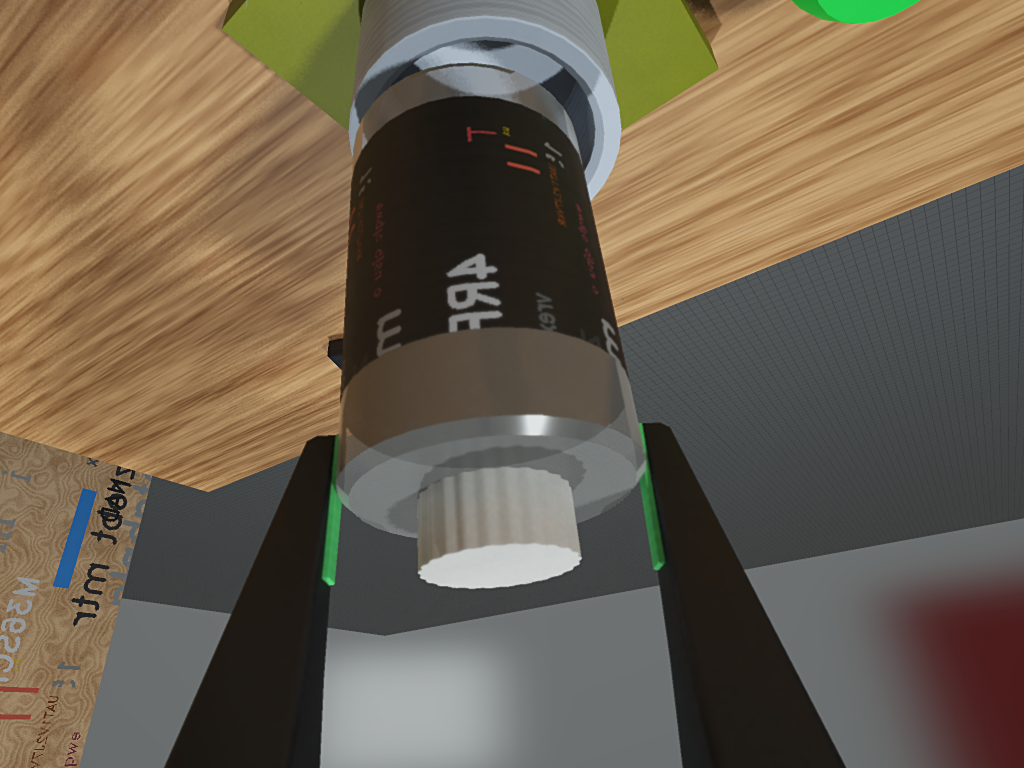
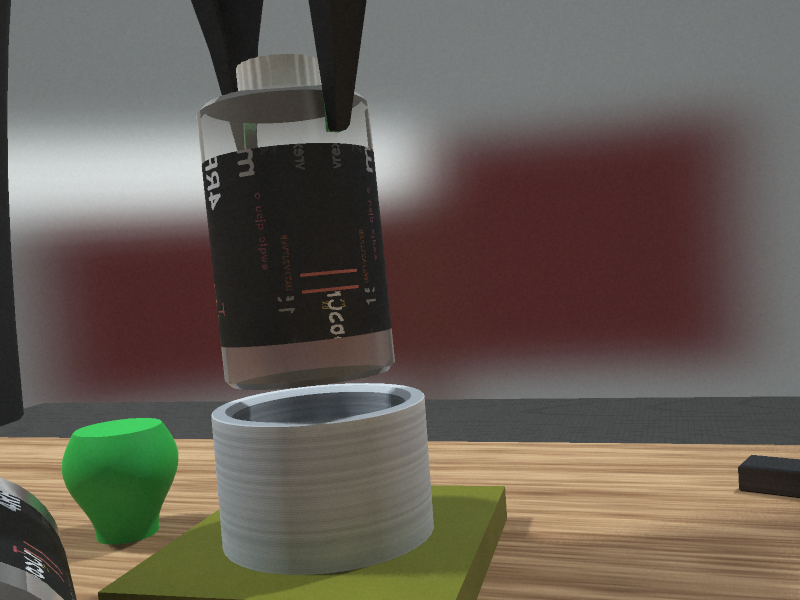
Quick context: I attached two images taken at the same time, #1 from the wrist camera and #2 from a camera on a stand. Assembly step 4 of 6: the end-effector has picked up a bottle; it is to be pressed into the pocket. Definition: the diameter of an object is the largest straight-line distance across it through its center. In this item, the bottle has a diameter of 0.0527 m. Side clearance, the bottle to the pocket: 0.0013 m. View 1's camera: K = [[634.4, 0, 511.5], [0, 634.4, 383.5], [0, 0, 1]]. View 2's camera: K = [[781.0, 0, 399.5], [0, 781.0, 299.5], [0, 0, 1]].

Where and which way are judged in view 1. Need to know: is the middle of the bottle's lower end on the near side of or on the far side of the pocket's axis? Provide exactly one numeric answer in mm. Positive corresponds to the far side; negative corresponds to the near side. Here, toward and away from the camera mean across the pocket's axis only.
-4.7
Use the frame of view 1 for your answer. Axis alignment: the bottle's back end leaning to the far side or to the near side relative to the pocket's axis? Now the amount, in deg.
0°
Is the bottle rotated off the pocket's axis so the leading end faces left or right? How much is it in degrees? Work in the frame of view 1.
Left, 2°
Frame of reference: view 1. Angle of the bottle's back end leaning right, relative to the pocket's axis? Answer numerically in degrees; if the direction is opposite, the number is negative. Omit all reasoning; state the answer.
2
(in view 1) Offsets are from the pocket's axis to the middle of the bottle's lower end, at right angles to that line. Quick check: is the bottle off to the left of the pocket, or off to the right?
It's off to the left.
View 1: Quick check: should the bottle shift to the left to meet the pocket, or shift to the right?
It should shift to the right.
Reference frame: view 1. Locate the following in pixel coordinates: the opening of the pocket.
[486, 151]
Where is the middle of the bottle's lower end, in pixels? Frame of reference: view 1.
[466, 161]
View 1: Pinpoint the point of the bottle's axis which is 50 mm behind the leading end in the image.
[481, 333]
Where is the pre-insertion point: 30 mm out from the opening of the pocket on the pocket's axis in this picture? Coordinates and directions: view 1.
[490, 240]
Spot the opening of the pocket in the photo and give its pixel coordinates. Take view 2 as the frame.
[319, 401]
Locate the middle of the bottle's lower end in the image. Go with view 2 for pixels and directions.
[311, 376]
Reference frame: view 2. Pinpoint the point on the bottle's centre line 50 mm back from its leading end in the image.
[294, 216]
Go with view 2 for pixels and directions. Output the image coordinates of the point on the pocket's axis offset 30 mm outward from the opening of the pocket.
[311, 308]
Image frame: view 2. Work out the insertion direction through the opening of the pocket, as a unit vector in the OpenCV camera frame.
[0.07, 1.00, 0.06]
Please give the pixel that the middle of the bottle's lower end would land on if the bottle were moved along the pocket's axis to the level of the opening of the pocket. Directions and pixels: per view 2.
[313, 405]
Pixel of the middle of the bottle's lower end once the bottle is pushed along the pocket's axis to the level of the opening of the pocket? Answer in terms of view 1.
[466, 135]
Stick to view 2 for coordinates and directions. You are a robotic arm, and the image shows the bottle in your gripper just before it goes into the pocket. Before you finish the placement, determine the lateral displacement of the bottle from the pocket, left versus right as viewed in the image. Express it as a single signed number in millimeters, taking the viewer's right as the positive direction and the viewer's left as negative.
-1.8 mm
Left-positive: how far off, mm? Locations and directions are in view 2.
1.8 mm
